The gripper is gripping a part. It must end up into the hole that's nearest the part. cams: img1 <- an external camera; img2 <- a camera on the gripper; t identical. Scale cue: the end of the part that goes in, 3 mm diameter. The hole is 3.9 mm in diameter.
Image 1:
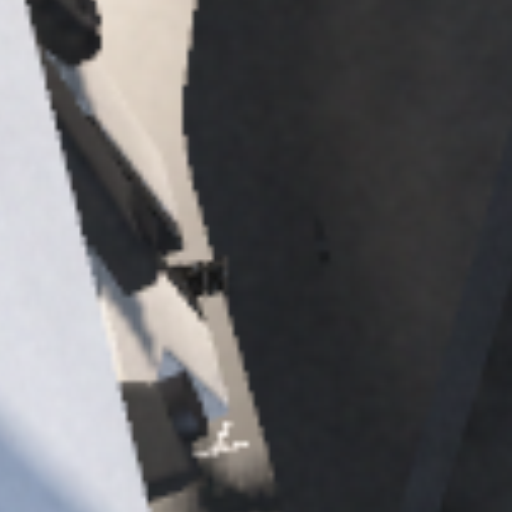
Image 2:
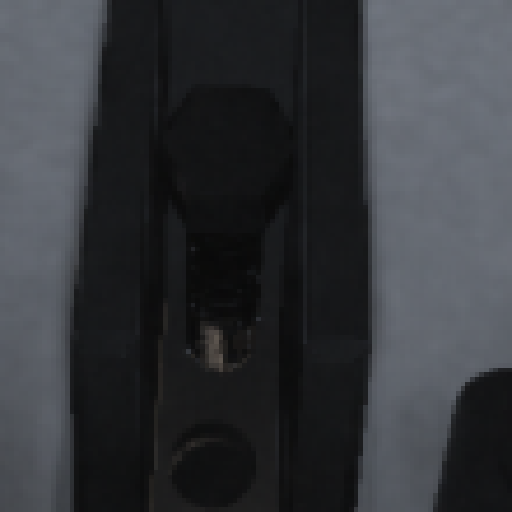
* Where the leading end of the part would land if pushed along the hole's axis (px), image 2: (219, 392)
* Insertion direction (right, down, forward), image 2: [-0.05, 0.54, 0.84]
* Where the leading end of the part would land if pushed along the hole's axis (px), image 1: (316, 262)
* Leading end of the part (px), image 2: (221, 339)
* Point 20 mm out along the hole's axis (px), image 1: (70, 278)
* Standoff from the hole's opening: 7.2 mm
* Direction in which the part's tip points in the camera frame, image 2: [-0.05, 0.57, 0.82]
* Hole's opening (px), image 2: (213, 464)
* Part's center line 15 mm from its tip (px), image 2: (227, 191)
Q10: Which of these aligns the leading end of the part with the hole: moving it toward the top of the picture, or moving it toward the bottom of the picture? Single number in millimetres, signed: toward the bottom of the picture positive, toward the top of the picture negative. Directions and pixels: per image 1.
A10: -1.5
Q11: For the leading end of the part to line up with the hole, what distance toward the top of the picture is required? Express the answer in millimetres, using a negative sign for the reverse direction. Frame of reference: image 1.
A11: +1.5
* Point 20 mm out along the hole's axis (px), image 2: (218, 309)
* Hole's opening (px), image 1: (321, 242)
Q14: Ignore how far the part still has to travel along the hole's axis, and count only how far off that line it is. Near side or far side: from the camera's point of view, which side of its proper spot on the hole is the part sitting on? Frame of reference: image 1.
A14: Far side
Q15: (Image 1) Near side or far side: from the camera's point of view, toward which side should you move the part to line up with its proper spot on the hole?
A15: Near side
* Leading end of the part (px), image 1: (227, 275)
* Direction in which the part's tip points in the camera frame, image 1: [0.98, -0.14, 0.10]
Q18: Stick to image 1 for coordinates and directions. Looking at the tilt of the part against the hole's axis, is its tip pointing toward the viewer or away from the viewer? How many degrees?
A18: Toward, 1.5°
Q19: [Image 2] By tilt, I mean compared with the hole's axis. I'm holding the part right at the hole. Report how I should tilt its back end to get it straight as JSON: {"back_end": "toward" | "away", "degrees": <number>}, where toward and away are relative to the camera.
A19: {"back_end": "toward", "degrees": 1.7}
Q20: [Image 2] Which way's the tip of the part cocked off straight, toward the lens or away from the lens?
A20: Toward
